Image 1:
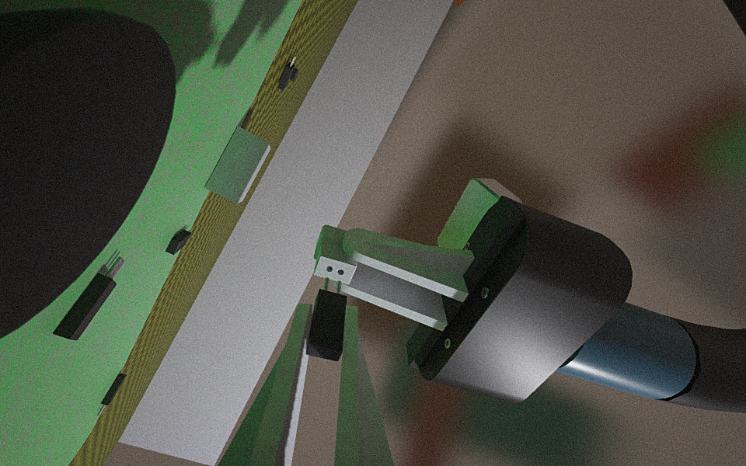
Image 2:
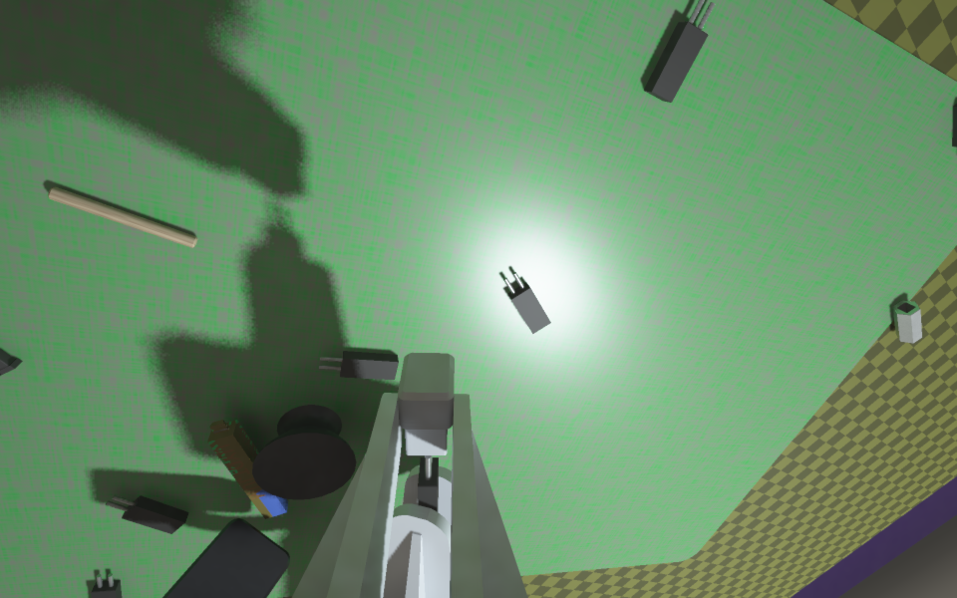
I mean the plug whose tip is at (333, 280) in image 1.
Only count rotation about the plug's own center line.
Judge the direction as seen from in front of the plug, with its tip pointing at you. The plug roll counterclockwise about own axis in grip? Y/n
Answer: Yes

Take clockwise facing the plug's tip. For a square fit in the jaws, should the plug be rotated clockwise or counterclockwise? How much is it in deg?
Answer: 15 deg clockwise
